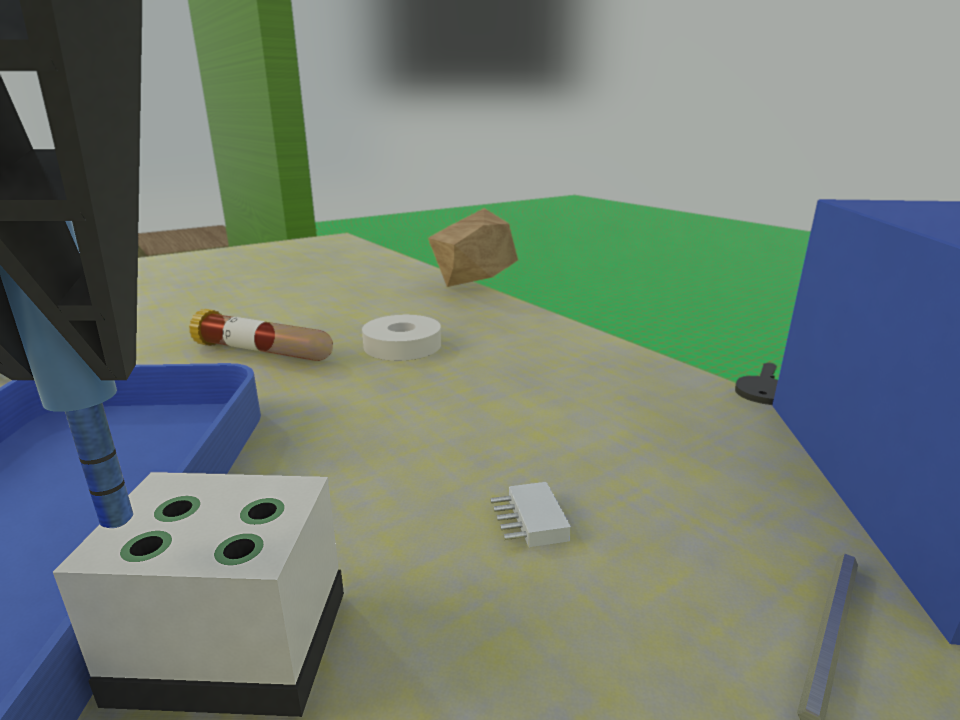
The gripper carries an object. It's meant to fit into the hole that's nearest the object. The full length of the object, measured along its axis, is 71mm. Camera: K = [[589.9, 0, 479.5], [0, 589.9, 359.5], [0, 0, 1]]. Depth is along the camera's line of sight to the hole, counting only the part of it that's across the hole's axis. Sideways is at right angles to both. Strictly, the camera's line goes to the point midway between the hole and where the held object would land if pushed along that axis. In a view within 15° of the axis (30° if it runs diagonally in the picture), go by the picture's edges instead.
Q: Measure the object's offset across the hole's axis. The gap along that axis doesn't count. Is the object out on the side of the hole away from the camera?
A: No
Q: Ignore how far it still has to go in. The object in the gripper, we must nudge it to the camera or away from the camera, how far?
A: Away from the camera, 2.0 mm.
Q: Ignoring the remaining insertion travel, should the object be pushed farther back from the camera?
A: Yes.
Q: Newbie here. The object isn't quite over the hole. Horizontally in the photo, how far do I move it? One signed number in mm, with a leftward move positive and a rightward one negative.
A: -3.9 mm
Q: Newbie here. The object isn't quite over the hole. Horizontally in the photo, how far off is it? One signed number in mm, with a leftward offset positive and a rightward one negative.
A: +3.9 mm
